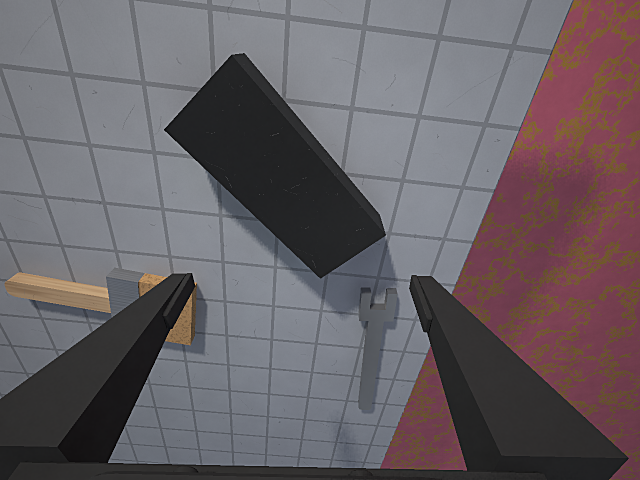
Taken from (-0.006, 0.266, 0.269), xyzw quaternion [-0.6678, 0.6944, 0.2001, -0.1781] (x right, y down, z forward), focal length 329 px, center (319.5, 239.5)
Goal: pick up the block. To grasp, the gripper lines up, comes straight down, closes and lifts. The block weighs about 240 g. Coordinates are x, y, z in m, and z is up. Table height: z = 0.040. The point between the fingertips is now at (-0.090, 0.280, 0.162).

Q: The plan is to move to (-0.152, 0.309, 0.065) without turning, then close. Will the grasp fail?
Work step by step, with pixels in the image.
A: Open fingertips: (220, 266) and (336, 267)
Their height above the table: 0.025 m
Way in: clear.
The fingers overlap it by 0.006 m from their tips.
They meet a corner or a slope.
That's too steep for friction to hold.
Answer: Yes.

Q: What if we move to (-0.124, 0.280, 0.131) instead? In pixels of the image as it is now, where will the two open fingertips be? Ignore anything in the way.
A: (228, 294) and (391, 295)

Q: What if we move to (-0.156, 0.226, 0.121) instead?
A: (329, 320) and (474, 322)

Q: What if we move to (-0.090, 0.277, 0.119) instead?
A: (228, 228) and (398, 229)

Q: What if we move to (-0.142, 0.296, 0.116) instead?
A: (215, 300) and (359, 302)
